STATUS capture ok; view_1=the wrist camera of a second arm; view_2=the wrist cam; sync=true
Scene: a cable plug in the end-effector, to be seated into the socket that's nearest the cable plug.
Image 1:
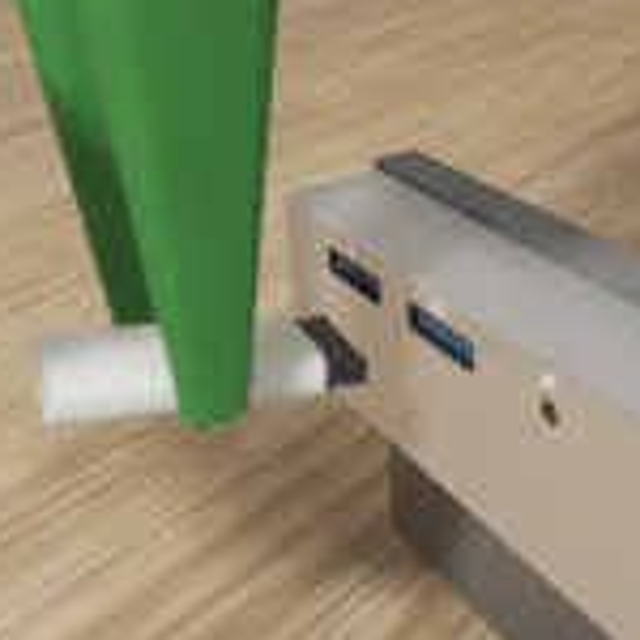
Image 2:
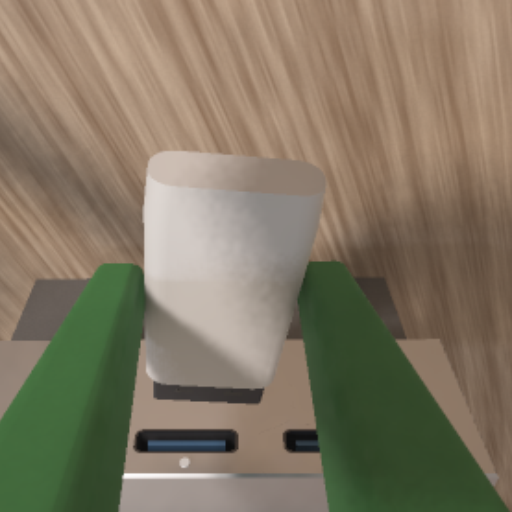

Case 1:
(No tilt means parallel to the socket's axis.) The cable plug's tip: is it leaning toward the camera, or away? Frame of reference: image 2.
away
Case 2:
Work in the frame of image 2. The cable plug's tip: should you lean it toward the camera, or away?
toward
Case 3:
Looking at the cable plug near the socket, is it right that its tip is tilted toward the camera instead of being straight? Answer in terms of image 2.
No
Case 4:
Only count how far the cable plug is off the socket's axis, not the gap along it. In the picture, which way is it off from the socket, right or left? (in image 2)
right
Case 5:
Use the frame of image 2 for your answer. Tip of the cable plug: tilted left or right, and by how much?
Left by 5°
